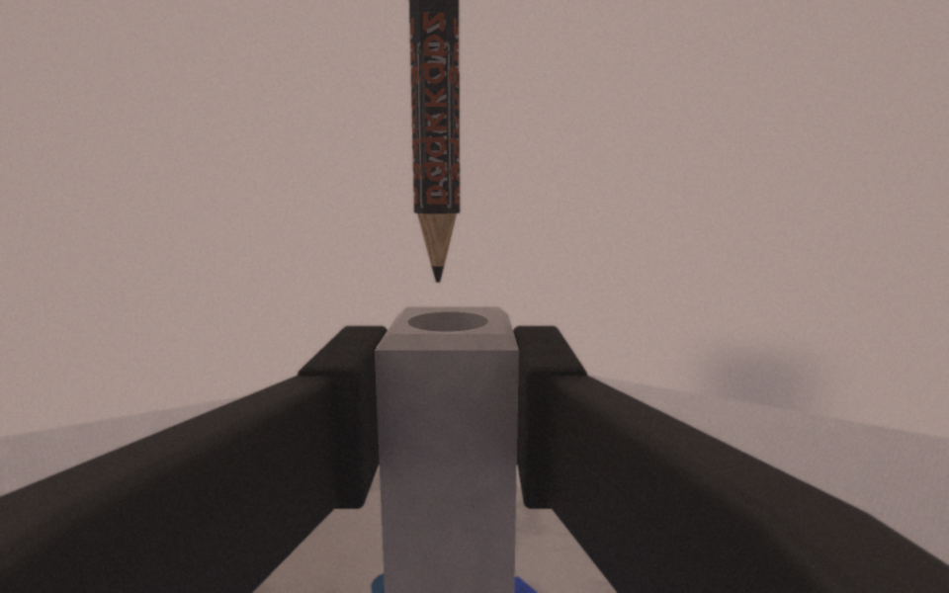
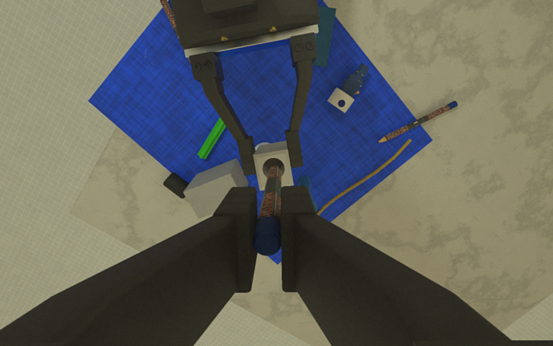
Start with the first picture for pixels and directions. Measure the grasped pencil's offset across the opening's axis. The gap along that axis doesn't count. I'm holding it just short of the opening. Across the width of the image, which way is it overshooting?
To the left.
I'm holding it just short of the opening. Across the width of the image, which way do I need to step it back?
To the right.
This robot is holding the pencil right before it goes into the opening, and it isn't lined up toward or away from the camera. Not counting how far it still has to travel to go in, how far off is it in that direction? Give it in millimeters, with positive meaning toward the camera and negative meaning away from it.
+2.2 mm
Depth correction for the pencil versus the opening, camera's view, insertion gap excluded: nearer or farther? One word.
farther
